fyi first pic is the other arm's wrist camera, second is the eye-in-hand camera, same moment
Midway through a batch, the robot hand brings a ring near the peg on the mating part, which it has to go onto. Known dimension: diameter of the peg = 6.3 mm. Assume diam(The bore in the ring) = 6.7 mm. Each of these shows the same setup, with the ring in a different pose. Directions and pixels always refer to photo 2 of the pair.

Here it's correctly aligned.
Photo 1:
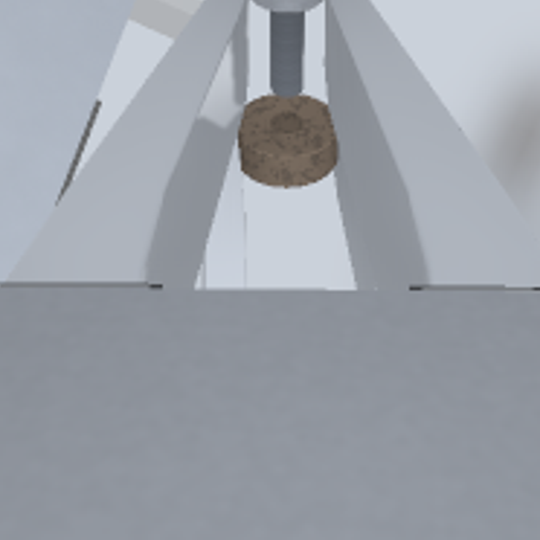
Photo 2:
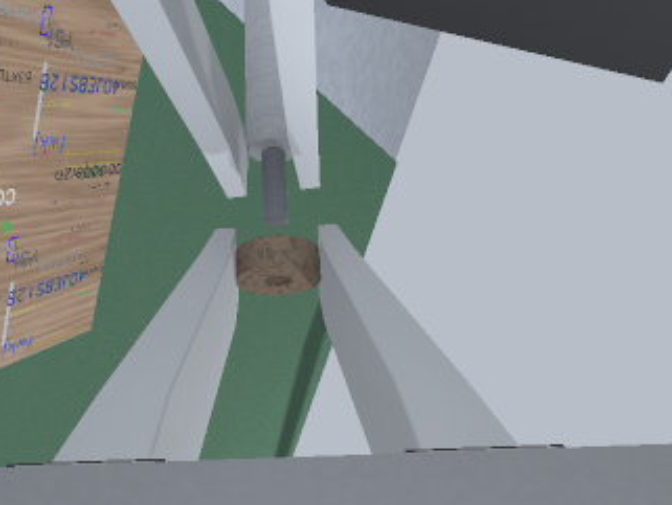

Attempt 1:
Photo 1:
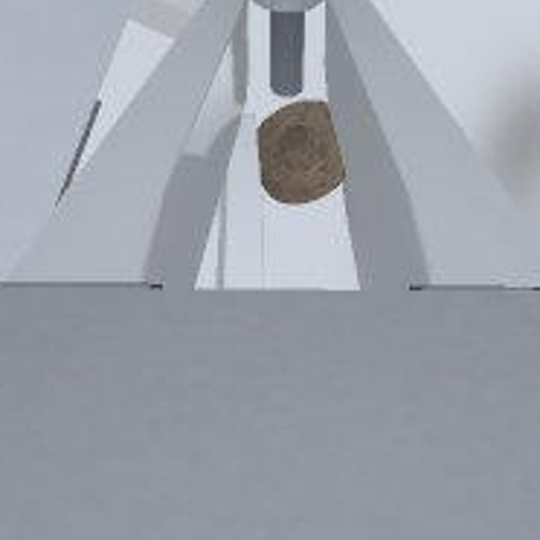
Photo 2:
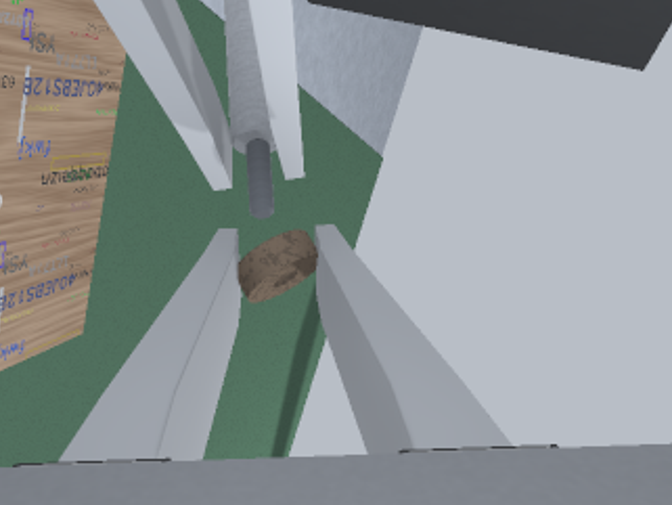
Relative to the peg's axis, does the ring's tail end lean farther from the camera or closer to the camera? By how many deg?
3° farther

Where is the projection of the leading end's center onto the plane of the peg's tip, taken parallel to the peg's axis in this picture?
[267, 213]

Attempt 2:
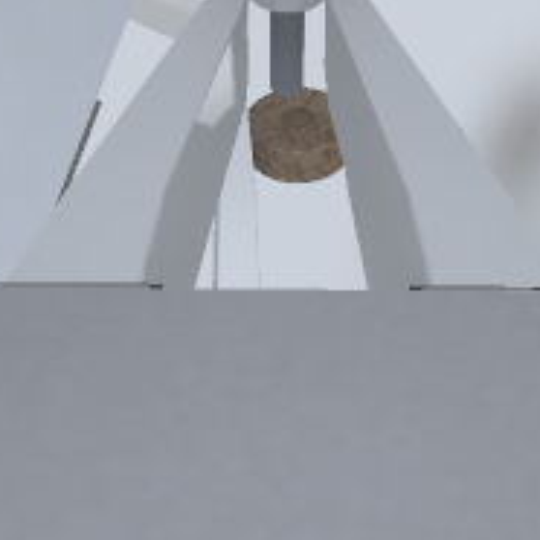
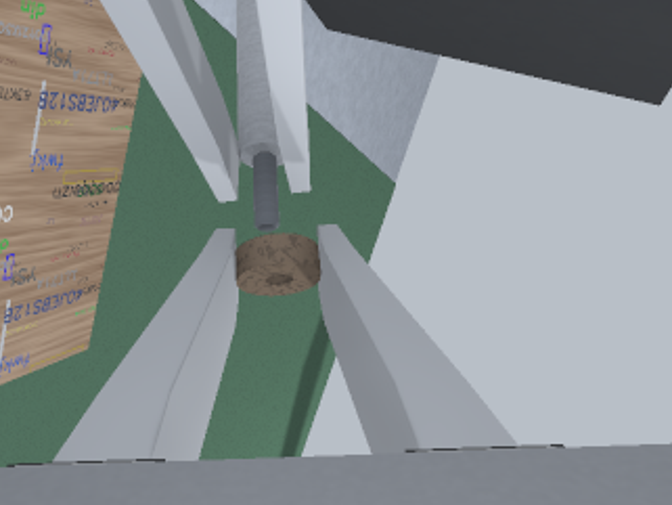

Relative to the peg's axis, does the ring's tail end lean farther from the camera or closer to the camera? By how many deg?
0°

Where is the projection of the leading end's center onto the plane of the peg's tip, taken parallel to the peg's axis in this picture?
[275, 227]

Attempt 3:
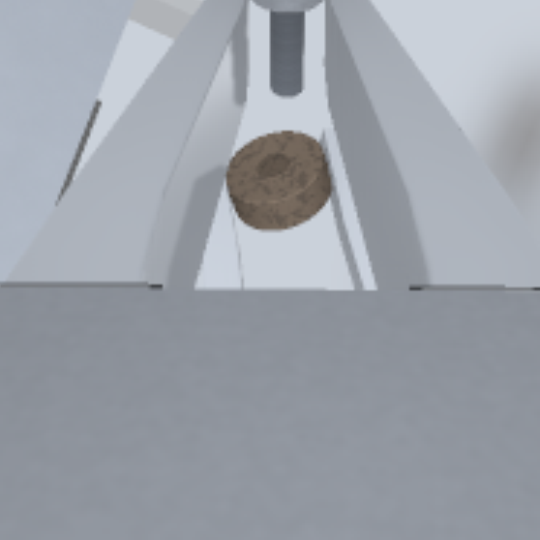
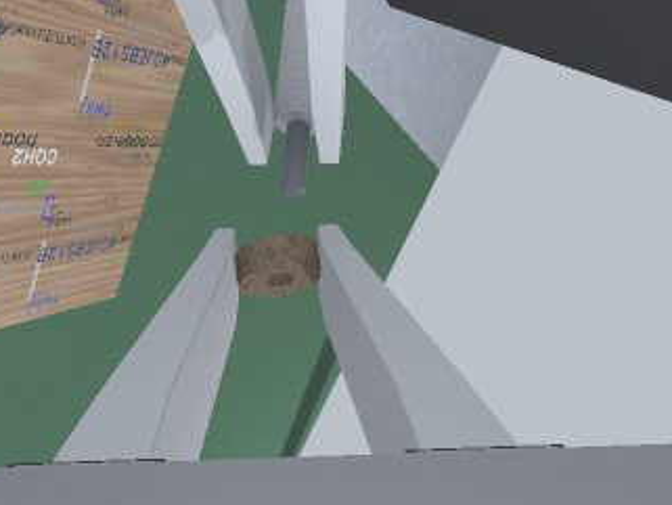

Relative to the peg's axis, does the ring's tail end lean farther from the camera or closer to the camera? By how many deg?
1° closer

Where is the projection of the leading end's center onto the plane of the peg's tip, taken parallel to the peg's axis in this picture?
[281, 191]

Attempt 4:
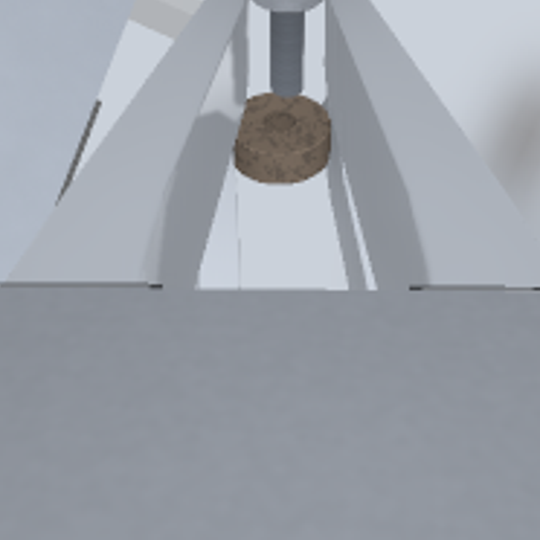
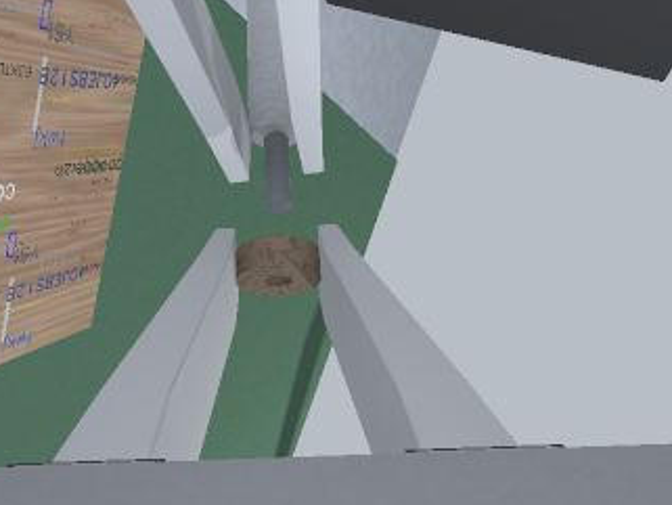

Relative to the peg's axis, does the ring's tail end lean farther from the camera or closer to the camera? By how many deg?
0°

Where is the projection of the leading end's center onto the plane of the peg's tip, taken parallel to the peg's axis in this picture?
[275, 215]

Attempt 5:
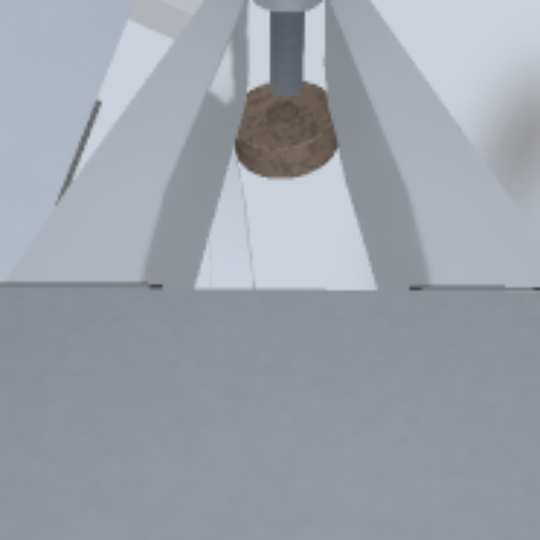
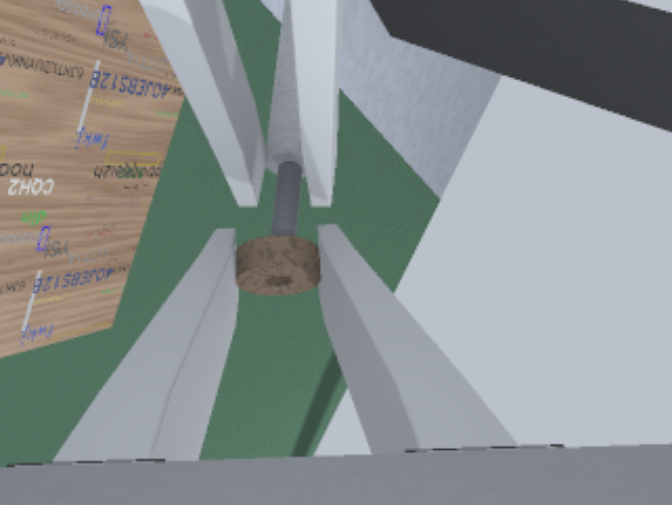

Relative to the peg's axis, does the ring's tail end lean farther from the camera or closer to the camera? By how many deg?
1° farther

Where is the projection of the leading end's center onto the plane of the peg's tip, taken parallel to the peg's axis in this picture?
[278, 236]
